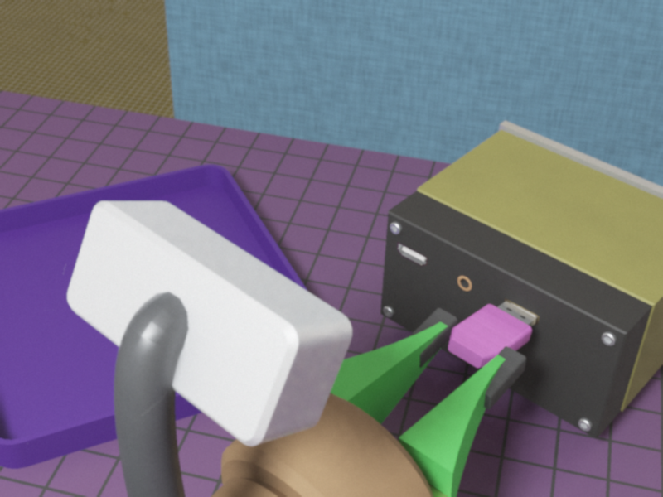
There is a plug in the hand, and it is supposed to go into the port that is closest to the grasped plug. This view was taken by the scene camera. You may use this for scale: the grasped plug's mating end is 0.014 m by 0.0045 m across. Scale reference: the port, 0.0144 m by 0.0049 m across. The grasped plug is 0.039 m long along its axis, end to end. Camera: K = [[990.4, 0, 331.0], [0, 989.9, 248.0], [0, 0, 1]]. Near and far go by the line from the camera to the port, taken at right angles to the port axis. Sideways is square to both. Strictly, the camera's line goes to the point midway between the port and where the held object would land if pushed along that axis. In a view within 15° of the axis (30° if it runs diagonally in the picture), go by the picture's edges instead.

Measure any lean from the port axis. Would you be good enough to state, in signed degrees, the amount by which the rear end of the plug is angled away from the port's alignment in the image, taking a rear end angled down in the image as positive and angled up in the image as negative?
-4°
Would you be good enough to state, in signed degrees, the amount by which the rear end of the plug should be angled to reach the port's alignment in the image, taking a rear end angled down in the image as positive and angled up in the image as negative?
+4°
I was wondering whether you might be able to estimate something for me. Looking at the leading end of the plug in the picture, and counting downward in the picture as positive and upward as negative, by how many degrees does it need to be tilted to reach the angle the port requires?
-4°
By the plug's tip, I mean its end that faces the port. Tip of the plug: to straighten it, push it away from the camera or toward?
Toward
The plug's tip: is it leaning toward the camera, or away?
away
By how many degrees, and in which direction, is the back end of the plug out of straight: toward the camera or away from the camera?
8°, toward the camera
